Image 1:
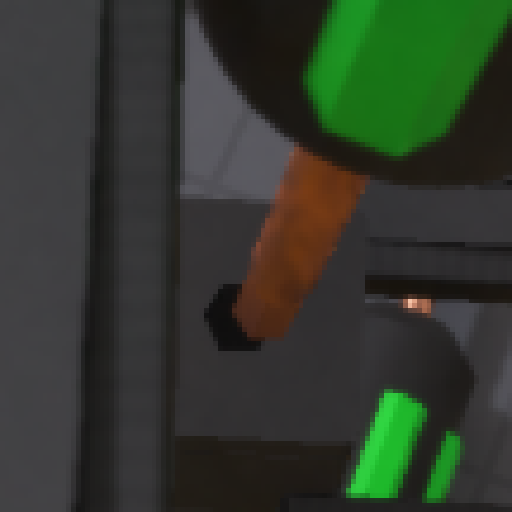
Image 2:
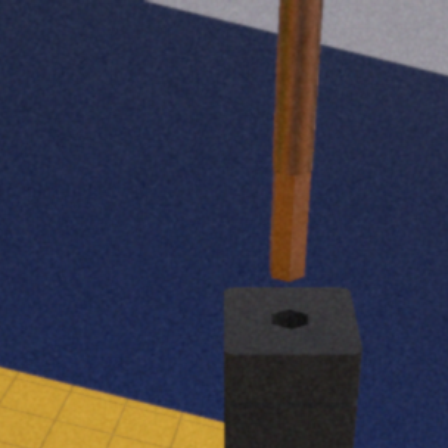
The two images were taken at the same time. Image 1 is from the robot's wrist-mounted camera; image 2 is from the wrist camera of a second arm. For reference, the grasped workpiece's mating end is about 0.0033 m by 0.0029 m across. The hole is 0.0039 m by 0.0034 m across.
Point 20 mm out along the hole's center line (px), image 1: (246, 238)
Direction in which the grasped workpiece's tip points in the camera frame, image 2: [-0.01, 0.78, 0.63]
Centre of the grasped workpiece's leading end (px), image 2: (286, 274)
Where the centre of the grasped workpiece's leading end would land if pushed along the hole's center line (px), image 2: (284, 325)
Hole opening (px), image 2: (290, 319)
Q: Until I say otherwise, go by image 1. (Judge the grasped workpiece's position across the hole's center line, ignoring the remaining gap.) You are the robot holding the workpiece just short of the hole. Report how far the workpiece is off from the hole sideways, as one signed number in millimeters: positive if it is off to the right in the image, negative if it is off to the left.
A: +1.2 mm
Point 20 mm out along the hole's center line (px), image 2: (298, 101)
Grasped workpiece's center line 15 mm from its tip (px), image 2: (295, 108)
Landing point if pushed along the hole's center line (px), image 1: (263, 330)
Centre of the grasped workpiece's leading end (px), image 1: (265, 311)
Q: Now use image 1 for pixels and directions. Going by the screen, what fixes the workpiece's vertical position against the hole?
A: Bring it higher
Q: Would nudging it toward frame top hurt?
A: No
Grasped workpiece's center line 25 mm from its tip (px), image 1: (314, 201)
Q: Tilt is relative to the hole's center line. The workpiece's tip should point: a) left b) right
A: b
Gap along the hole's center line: 5.1 mm
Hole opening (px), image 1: (240, 317)
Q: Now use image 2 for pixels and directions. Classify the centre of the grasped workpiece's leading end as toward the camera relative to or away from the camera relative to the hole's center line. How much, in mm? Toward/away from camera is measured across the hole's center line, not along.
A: 1.2 mm toward
